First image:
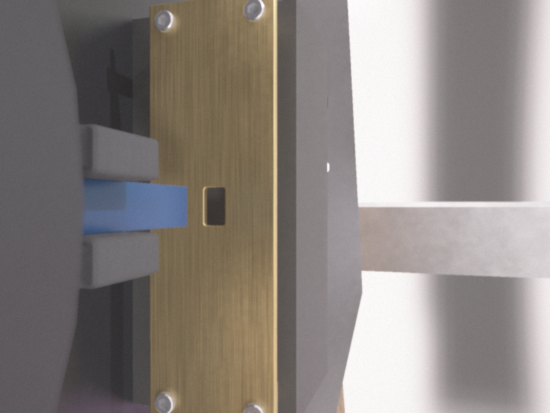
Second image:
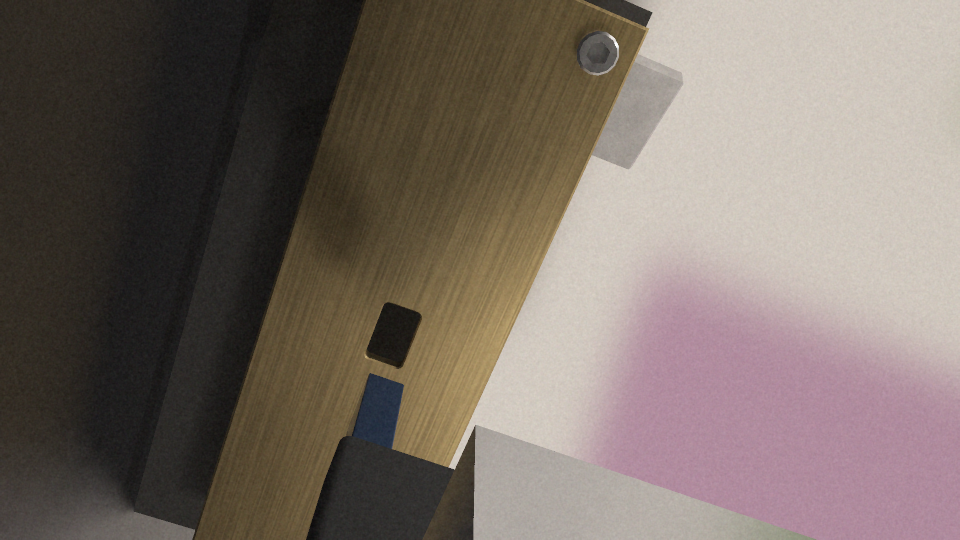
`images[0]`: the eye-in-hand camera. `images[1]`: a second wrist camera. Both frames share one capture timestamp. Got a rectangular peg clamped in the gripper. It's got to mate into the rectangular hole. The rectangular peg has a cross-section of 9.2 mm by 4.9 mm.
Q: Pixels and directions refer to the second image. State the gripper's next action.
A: It's lined up and straight, so guide it straight in.
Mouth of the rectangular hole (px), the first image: (214, 206)
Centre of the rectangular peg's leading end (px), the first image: (177, 206)
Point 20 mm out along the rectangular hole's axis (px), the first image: (179, 206)
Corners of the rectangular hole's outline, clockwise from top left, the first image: (203, 187), (224, 186), (224, 225), (203, 225)
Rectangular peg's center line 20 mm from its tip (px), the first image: (127, 206)
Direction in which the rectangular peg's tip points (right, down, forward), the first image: [0.30, 0.00, 0.96]
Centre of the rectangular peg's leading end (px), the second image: (376, 405)
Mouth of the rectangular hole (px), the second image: (392, 336)
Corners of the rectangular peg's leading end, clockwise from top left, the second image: (369, 371), (404, 383), (382, 438), (348, 427)
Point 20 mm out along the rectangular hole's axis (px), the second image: (376, 403)
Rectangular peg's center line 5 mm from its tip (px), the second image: (371, 426)
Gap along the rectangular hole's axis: 20.7 mm
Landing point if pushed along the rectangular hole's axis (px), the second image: (392, 335)
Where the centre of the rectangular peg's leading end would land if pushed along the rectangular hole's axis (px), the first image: (214, 206)
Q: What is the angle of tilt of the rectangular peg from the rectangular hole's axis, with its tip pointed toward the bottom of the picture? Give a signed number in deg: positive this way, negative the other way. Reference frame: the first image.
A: 0
